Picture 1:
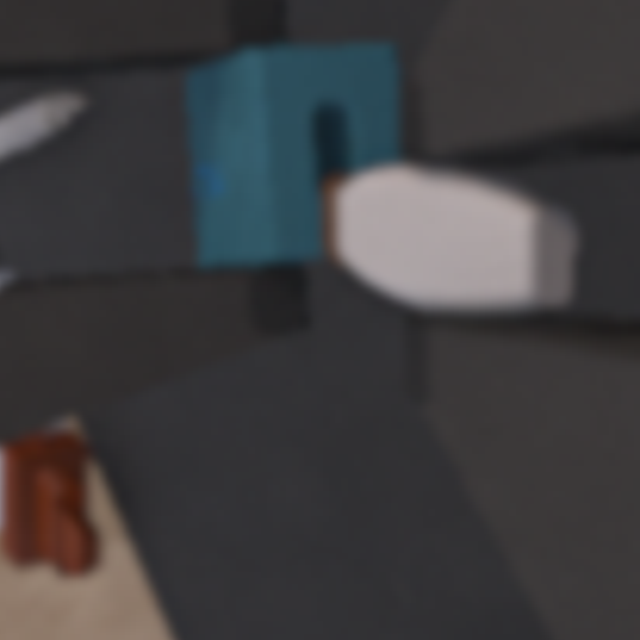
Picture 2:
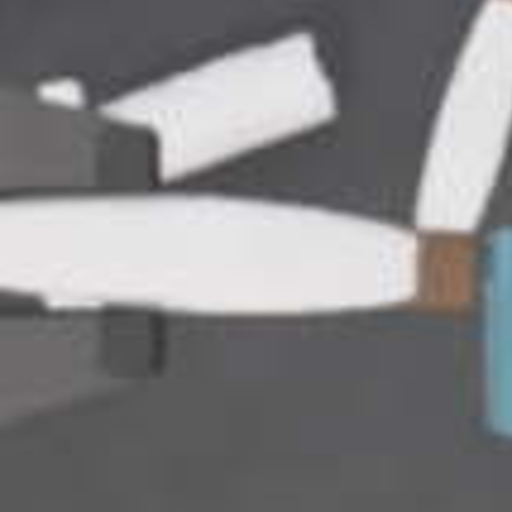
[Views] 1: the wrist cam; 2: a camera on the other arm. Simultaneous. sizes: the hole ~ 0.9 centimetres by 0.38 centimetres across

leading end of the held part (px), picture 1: (336, 218)
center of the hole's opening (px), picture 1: (335, 150)
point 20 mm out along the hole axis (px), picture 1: (417, 134)
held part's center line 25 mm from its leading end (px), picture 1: (425, 234)
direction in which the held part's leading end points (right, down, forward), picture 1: [-0.08, -0.10, 0.99]
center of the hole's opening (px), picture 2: (492, 332)
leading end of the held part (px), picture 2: (469, 269)
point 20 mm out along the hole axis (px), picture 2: (292, 338)
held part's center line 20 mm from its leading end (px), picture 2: (268, 257)
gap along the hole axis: 2 mm
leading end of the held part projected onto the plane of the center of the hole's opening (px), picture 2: (491, 269)
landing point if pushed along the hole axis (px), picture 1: (328, 219)

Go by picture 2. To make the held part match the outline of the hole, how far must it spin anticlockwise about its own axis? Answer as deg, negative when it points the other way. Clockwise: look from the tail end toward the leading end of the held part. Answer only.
+3

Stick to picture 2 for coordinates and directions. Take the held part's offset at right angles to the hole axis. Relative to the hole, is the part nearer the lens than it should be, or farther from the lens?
Nearer

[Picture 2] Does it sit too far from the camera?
No.

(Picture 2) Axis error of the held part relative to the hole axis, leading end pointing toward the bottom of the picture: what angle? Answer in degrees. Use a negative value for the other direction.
+5

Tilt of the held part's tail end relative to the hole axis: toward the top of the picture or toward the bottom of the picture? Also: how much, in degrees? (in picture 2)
5° up

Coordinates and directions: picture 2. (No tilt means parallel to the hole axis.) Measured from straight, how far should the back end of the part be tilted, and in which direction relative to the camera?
4°, away from the camera

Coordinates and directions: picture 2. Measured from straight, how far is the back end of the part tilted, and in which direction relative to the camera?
4°, toward the camera

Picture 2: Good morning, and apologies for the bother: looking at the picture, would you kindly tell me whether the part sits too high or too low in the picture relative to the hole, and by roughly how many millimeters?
Too high, by 6 mm

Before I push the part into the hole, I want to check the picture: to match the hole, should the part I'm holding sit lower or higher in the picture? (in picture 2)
lower

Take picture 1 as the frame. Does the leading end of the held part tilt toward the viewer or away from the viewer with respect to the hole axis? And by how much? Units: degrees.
4° away

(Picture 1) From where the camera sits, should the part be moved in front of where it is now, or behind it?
behind
